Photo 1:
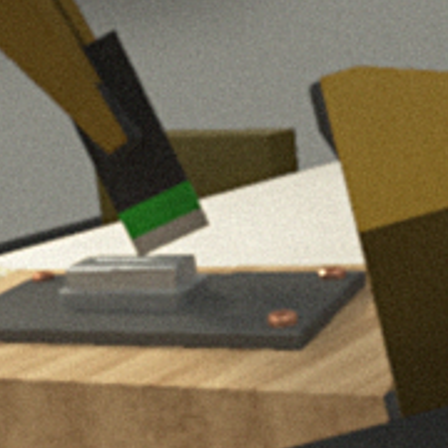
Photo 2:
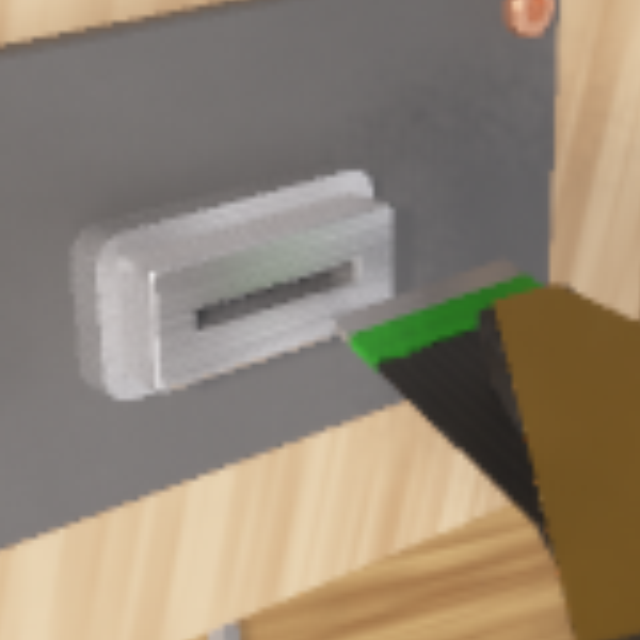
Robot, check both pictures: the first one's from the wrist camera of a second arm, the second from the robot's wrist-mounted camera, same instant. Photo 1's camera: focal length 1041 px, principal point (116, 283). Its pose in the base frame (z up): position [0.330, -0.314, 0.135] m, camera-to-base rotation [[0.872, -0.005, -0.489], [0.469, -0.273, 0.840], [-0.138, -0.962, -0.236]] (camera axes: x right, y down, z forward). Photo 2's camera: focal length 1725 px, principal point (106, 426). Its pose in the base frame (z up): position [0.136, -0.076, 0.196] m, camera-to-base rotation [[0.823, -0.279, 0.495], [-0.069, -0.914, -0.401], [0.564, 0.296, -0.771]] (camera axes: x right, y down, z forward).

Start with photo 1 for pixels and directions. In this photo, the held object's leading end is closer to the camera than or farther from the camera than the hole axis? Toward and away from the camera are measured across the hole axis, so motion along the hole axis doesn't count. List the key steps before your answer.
Photo 1: tip at (174, 241), hole at (129, 260)
Photo 2: tip at (419, 293), hole at (280, 296)
Let g be the gap along the axis, d the offset away from photo 1's camera, and s the offset to the right in photo 1
s ≈ 9.9 mm
In photo 1 it looks 2.6 mm out along the axis: 0.98 g + 0.22 d = 2.6
In photo 2 it looks 11.3 mm out along the axis: 0.68 g - 0.62 d + 0.39 s = 11.3
Solving: g = 4.3 mm, d = -7.3 mm
Answer: closer
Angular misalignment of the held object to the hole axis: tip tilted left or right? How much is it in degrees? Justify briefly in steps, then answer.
Tip at (174, 241)
10 mm back along its center line: (152, 197)
If it were straight, that would be at (168, 193)
The difference has a component of 15.8 px left
At about 4.94 px/mm, that's 15.8 / 4.94 = 3.2 mm
Its tail end leans asin(3.2 / 10) = 19° that way, so its tip points right
Answer: right, 19°
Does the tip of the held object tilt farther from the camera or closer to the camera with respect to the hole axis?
closer
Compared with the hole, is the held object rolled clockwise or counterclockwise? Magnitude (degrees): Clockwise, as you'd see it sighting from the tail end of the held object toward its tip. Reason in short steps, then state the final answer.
Across its tip, its midline runs from (139, 257) to (210, 225)
Matched to the hole, that would run from (142, 255) to (207, 227)
So it's rolled about 11° counterclockwise
Answer: counterclockwise, 11°
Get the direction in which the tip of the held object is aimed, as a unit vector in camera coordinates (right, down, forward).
[0.45, 0.89, 0.09]
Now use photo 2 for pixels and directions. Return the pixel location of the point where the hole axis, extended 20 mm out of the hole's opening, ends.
(447, 358)
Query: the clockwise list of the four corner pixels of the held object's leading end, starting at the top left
(330, 318), (504, 258), (506, 268), (332, 328)
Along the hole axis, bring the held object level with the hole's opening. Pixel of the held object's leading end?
(385, 281)
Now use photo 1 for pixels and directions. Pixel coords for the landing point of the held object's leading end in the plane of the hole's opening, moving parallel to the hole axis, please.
(177, 262)
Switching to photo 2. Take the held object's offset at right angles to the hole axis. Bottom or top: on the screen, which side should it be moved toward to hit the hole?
bottom
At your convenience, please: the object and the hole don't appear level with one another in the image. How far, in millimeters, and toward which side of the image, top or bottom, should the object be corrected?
Toward the bottom, 4.2 mm
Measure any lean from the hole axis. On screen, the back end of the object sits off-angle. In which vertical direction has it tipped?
Down
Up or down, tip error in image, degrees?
Up 11°
